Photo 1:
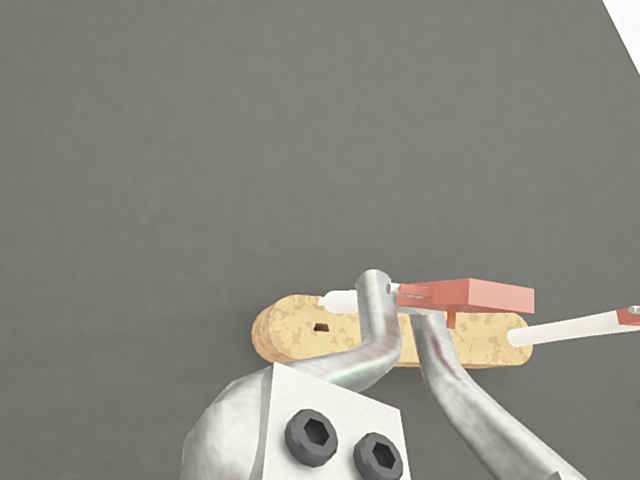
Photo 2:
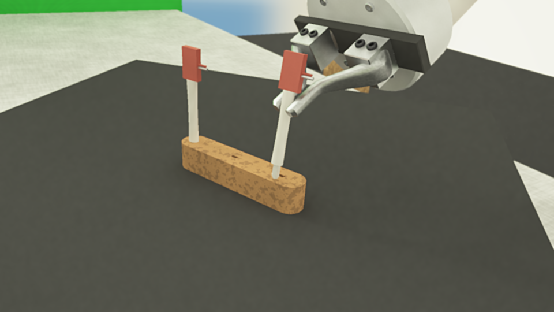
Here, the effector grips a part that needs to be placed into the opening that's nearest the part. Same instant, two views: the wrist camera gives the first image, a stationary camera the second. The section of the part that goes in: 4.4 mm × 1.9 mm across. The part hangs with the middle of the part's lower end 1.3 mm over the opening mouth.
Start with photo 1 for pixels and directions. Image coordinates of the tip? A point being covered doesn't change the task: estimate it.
[322, 302]
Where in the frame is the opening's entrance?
[321, 327]
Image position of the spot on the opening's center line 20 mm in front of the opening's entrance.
[353, 315]
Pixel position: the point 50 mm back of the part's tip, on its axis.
[425, 299]
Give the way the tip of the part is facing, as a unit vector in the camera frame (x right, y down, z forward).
[-0.38, 0.14, 0.92]
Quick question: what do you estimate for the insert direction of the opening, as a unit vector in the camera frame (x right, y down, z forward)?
[-0.38, 0.30, 0.87]
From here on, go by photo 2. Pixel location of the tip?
[274, 178]
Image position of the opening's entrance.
[281, 175]
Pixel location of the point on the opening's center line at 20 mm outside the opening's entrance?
[283, 144]
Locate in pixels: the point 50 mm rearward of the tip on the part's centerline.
[289, 90]
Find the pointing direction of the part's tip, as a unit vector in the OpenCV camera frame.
[-0.16, 0.93, 0.32]
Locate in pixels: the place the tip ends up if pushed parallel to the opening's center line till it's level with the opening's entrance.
[274, 180]
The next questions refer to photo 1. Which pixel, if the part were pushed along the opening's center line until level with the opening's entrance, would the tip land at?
[320, 303]
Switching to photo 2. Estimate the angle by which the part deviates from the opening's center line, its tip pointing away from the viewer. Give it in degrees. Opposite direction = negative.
-8
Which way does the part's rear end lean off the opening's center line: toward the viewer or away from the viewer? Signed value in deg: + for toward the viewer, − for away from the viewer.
-8
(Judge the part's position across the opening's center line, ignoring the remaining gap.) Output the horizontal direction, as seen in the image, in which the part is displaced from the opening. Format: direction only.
left
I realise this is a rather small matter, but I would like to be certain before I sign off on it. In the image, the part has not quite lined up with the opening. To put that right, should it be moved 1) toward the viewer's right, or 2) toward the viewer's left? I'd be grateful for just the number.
1
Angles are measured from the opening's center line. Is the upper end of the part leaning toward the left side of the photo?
No
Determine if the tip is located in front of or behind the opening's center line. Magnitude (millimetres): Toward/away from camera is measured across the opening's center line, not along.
In front, 5.7 mm
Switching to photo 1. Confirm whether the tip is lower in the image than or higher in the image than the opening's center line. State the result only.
Higher
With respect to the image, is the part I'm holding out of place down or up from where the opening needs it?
up
